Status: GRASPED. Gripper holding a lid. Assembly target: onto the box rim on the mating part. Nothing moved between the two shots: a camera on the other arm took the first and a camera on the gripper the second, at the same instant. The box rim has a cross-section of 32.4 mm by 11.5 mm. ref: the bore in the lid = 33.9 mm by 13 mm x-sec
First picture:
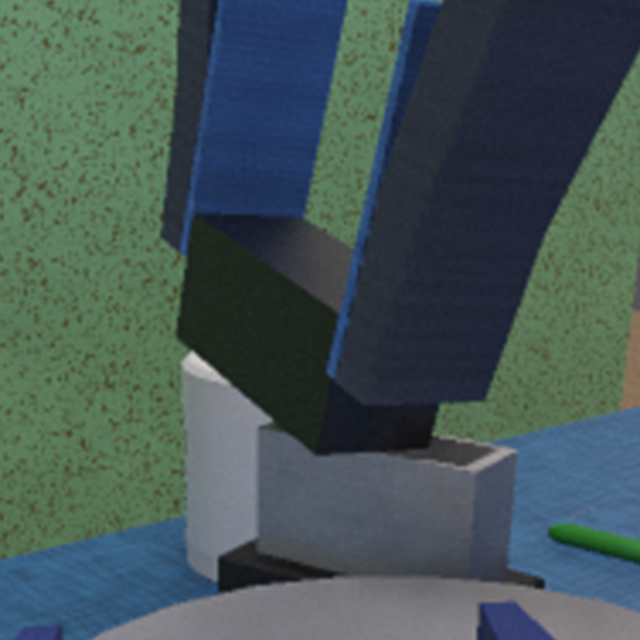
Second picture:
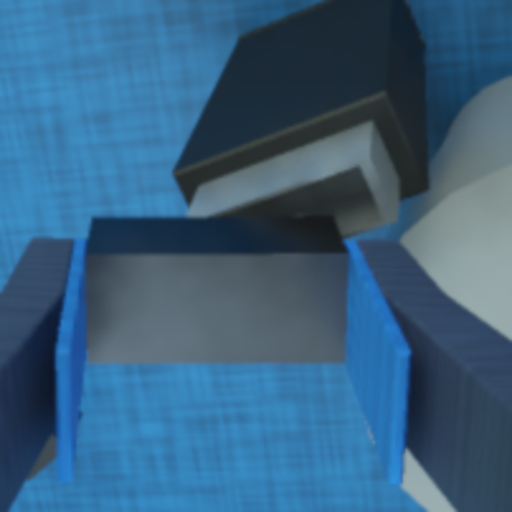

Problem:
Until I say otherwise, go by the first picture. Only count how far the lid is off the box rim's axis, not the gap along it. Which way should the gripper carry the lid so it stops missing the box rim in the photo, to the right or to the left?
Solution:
It should carry it to the right.
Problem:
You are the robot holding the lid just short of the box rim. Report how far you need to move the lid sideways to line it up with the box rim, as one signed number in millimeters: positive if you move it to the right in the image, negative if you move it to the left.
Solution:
+11.7 mm
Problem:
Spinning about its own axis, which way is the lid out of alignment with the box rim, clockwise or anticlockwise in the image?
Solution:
It's out clockwise.
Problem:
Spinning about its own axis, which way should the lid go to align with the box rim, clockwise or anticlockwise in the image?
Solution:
It should go anticlockwise.
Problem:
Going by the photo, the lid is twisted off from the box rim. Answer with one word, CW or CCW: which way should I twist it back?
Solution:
CCW
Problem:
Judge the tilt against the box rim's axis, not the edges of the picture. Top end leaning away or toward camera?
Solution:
toward
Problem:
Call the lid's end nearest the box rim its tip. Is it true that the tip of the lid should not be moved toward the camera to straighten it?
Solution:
No
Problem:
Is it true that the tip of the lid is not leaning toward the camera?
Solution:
Yes
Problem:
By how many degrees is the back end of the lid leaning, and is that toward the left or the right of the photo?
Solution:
9.9°, toward the right.
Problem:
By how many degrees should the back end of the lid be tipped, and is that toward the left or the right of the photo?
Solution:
9.9°, toward the left.
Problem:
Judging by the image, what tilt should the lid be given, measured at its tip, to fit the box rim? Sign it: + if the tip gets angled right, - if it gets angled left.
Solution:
9.9°
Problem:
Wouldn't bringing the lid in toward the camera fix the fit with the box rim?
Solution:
Yes
